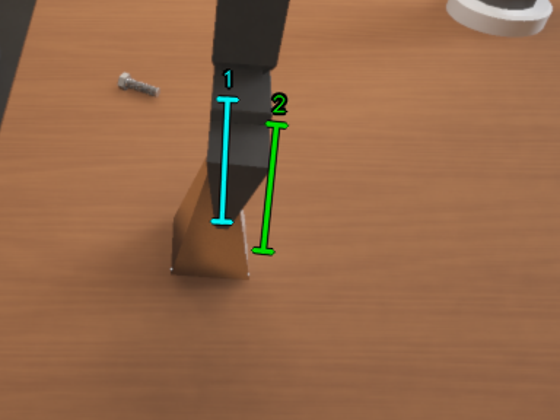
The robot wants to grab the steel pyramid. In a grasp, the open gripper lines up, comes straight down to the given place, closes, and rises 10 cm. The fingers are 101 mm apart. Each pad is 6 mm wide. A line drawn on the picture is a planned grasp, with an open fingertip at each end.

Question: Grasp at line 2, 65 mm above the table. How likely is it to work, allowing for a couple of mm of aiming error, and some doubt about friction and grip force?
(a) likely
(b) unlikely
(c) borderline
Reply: b
